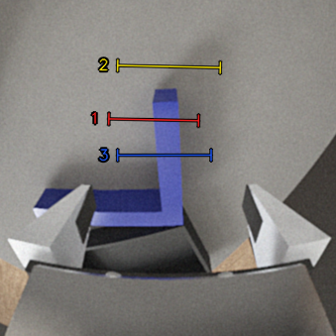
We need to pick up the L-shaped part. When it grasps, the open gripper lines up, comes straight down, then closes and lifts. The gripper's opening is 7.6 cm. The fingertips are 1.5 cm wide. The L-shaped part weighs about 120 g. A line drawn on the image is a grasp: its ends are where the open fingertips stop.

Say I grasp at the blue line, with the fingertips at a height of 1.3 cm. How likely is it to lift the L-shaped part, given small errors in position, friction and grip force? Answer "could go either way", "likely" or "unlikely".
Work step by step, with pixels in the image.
Open fingertips: (117, 155) and (211, 155)
Way in: clear.
The fingers overlap it by 1.9 cm from their tips.
Width at the pads: 1.7 cm
Once gripped, the pads press on it head-on.
Weight: about 120 g
Center of mass: (129, 187), 4.6 cm horizontally from the middle of where it's gripped
The pads can hold that.
Answer: likely
